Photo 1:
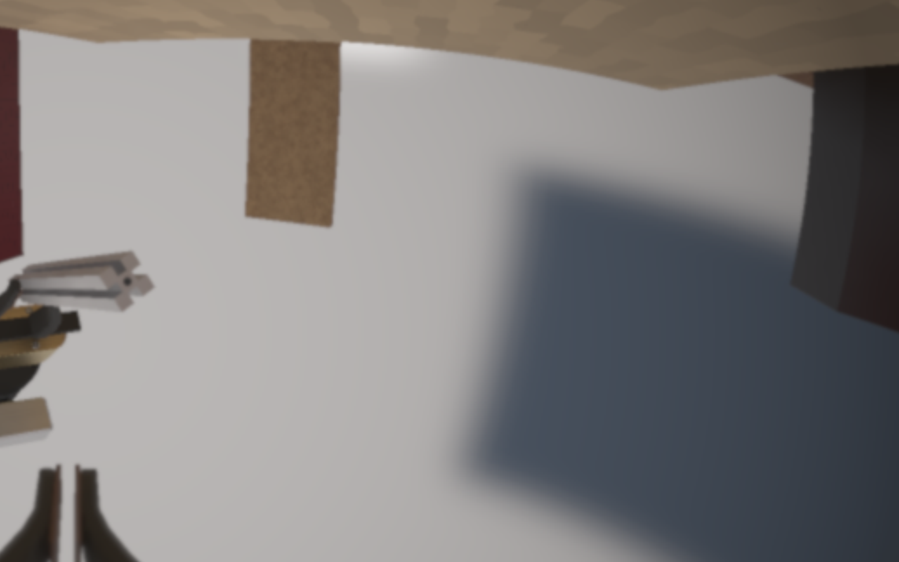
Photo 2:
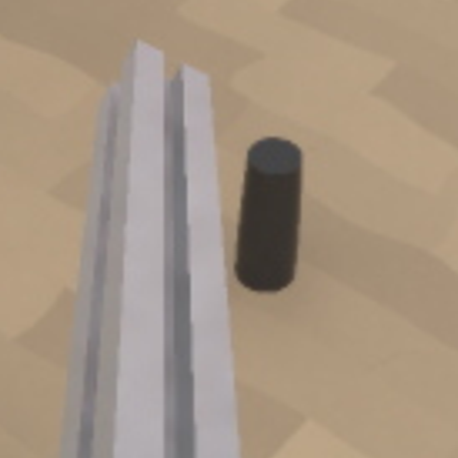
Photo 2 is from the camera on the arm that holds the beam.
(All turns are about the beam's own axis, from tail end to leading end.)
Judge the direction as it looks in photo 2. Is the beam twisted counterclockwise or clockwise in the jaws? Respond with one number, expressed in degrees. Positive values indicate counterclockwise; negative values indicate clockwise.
-28.9
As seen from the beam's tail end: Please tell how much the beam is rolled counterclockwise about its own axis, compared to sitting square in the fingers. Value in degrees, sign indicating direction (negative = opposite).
-28.9
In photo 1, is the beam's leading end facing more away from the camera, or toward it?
toward
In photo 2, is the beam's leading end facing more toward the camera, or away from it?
away
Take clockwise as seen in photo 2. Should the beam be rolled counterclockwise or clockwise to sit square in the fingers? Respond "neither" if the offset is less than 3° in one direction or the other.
counterclockwise
